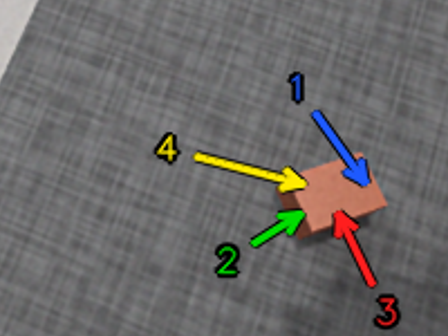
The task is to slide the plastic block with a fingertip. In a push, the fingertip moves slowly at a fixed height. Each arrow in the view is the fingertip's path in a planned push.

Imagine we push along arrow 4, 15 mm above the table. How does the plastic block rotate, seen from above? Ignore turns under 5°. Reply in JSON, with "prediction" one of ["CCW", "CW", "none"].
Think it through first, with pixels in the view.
The push goes from [197, 156] to [301, 183].
In the view, it goes mostly right.
The center of mass is at [329, 196]. Projected to the push's height, it's at [333, 193].
The push's line passes through the center of mass.
Pushing right, through the center of mass, slides it with almost no turn.
Answer: {"prediction": "none"}
